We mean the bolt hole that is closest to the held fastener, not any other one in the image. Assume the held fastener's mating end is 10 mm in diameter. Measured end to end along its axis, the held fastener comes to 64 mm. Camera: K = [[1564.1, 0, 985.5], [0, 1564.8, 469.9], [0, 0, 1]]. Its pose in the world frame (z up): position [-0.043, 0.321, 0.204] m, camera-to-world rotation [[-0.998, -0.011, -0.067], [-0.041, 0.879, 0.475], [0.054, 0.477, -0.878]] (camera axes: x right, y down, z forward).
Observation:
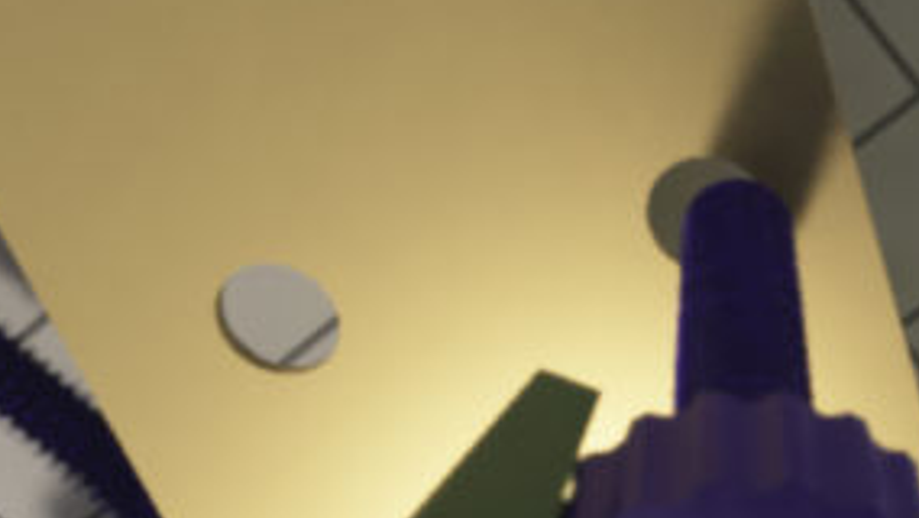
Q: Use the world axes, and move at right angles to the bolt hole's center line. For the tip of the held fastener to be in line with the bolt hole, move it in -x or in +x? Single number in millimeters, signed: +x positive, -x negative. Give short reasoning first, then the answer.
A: Move right ≈ -2.8 mm, along [-0.96, 0.29, 0.00]
Move away from the camera ≈ -0.1 mm, along [0.29, 0.96, 0.00]
x: -2.8 × -0.96 + -0.1 × 0.29 = 2.7 mm
=> 2.7

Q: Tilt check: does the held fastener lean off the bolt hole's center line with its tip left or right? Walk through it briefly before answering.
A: Tip at (738, 229)
30 mm back along its center line: (742, 383)
If it were straight, that would be at (702, 372)
The difference has a component of 42.0 px right
At about 14.23 px/mm, that's 42.0 / 14.23 = 3.0 mm
Its back end leans asin(3.0 / 30) = 6° that way, so its tip points left
=> left

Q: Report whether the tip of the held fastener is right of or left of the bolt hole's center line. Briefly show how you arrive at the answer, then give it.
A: Tip at (738, 229), bolt hole at (707, 216)
Gap along the axis ≈ 0.6 mm
Pushed straight in, it lands at (738, 226)
Its miss has a component of 32.6 px right
Scale that way ≈ 11.59 px/mm
Offset = 32.6 / 11.59 = 2.8 mm
=> right

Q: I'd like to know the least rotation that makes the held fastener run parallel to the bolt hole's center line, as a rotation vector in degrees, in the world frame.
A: [2, 5, 0]

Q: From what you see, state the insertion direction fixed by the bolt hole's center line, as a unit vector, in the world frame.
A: [0.00, 0.00, -1.00]
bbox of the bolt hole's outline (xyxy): [645, 156, 769, 273]
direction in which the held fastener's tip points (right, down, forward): [-0.15, -0.50, 0.85]
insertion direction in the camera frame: [-0.05, -0.48, 0.88]
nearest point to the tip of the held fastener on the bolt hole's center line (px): (707, 218)
